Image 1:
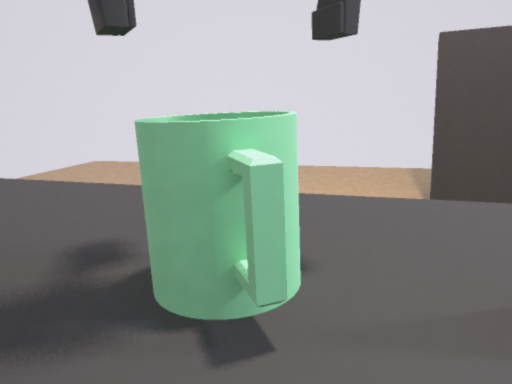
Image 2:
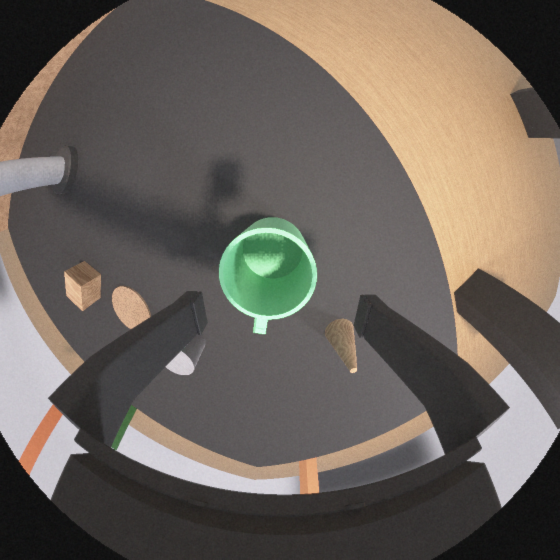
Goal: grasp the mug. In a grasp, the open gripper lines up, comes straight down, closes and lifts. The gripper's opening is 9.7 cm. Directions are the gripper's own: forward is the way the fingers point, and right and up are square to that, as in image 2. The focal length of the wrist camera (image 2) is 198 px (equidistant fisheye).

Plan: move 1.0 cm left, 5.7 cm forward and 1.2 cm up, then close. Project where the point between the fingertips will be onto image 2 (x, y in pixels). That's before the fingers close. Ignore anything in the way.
(270, 262)

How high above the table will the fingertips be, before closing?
6.4 cm

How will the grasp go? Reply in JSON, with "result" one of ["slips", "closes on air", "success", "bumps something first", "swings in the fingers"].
{"result": "success"}
